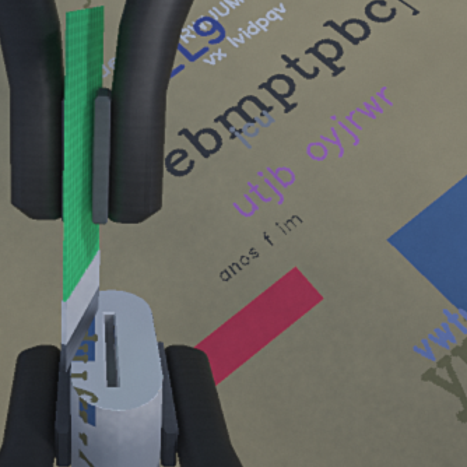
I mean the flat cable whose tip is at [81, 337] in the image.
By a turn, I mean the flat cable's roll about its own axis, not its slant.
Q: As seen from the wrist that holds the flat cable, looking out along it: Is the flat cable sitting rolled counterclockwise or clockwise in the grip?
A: clockwise

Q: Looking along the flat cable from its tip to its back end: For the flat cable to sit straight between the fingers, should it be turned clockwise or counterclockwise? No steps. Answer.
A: clockwise
